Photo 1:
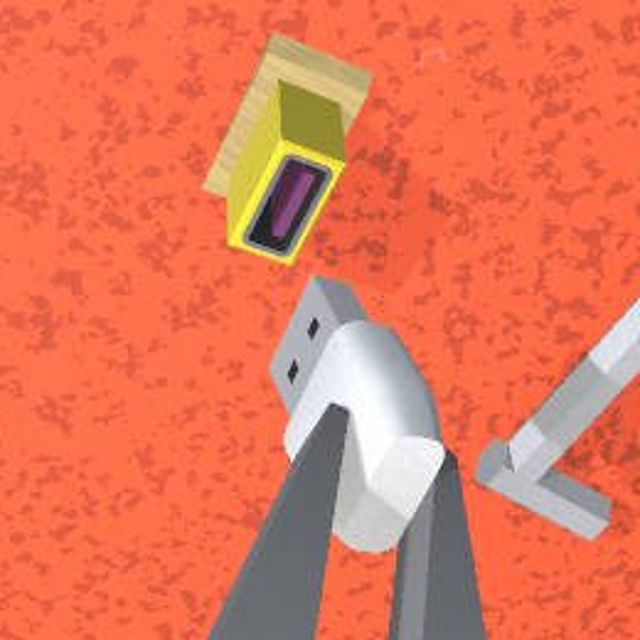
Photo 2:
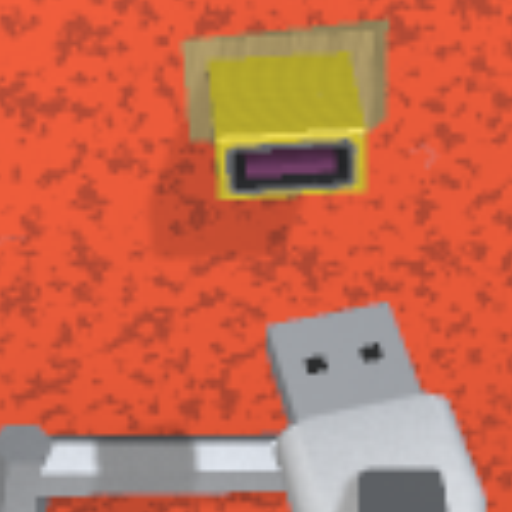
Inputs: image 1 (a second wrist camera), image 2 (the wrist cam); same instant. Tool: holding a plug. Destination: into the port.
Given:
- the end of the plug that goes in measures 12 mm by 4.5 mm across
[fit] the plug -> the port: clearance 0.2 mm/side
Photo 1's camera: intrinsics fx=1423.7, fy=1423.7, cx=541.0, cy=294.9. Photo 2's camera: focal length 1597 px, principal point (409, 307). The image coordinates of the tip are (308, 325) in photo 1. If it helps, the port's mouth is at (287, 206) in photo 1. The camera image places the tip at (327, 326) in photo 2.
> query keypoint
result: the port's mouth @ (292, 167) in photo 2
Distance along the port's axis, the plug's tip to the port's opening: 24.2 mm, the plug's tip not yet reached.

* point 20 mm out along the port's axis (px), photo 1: (292, 306)
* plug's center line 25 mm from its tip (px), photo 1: (380, 468)
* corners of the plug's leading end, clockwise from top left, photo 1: (311, 272), (350, 282), (305, 376), (266, 368)
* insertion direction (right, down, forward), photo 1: [-0.17, -0.58, 0.79]
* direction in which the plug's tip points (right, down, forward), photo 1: [-0.39, -0.51, 0.77]
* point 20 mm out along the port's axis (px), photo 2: (310, 289)
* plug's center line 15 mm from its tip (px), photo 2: (370, 454)
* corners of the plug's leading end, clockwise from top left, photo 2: (265, 323), (388, 299), (386, 328), (265, 352)
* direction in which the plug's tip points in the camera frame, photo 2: [-0.29, -0.76, 0.58]
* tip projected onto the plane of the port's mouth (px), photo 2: (302, 175)
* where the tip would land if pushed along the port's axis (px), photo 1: (300, 202)
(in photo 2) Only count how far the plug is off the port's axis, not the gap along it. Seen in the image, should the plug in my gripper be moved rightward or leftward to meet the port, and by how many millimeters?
Leftward, 1 mm
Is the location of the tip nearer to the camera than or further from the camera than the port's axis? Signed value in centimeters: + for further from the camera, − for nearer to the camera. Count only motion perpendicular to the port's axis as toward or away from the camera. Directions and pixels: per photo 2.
+0.1
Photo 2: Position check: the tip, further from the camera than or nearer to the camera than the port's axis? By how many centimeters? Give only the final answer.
further, 0.1 cm
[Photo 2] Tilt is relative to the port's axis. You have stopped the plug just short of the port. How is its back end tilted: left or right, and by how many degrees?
Right, 8°
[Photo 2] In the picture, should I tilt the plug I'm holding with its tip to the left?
No
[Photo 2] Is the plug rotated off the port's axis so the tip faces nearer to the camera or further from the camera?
nearer
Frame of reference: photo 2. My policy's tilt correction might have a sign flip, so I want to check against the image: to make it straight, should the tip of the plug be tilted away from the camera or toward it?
The tip should be tilted away from the camera.
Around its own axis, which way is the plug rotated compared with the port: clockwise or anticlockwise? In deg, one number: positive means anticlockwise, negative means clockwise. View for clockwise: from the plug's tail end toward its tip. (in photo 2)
0
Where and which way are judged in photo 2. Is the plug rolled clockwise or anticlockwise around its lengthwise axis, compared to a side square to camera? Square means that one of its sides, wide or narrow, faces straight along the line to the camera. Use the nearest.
clockwise
